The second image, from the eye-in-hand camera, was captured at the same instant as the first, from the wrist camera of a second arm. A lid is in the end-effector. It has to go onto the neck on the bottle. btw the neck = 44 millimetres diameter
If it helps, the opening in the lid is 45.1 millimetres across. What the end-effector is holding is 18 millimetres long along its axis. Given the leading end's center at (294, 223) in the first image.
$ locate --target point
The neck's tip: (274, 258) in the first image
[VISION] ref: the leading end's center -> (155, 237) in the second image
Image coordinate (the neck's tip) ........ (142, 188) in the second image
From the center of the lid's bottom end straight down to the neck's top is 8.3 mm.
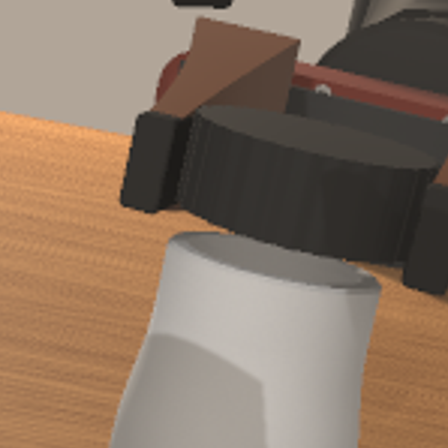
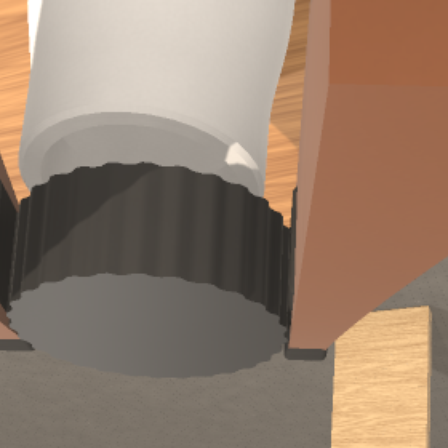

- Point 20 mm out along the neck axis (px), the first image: (295, 163)
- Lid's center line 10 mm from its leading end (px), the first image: (306, 176)
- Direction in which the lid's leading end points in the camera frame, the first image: [-0.19, 0.96, 0.21]
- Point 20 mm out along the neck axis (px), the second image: (131, 289)
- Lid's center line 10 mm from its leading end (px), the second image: (151, 288)
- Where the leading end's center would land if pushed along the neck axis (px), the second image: (159, 196)
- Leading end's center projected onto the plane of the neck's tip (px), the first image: (286, 263)

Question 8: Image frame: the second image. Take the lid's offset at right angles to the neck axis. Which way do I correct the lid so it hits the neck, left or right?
left

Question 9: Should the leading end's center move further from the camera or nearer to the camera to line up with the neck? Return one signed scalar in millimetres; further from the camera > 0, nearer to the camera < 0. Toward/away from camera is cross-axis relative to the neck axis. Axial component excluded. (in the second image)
-1.7

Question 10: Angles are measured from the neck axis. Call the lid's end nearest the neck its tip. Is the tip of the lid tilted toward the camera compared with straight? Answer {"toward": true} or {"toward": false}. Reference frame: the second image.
{"toward": true}

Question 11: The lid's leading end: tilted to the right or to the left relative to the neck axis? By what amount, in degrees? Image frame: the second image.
Left, 2.1 degrees

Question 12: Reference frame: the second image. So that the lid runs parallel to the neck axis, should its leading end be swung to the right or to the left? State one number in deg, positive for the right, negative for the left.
+2.1

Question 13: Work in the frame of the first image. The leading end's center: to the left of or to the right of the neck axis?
Right

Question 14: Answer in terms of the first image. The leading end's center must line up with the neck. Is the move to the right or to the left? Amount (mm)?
Left, 2.5 mm
